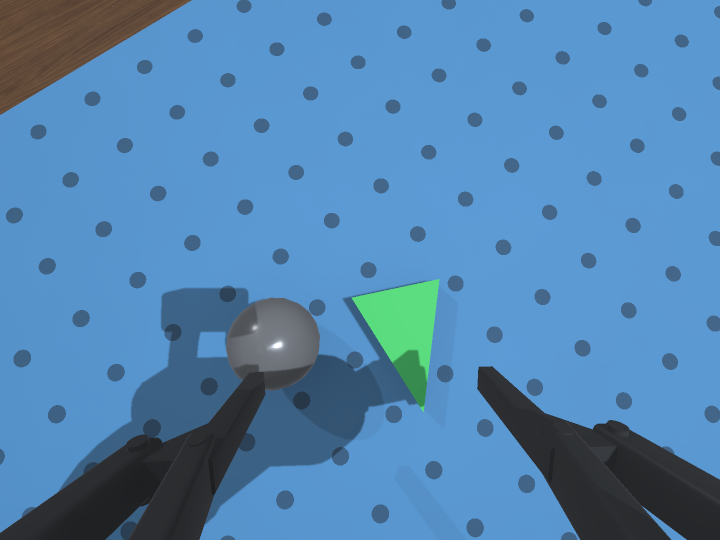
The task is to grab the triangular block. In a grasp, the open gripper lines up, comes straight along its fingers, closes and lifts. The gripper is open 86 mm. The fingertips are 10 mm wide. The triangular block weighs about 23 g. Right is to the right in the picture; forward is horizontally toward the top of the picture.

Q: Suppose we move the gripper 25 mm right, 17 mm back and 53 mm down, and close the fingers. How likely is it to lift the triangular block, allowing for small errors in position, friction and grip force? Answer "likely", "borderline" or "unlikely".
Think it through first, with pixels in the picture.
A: Open fingertips: (335, 388) and (482, 384)
Their height above the table: 8 mm
Way in: clear.
The fingers overlap it by 7 mm from their tips.
Width at the pads: 12 mm
Once gripped, the pads press on it about 20° from head-on.
Weight: about 23 g
Center of mass: (402, 327)
The pads can hold that.
Answer: likely

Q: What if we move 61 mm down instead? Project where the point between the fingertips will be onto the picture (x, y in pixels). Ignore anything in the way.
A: (365, 353)

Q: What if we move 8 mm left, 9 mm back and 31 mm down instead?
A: (352, 383)
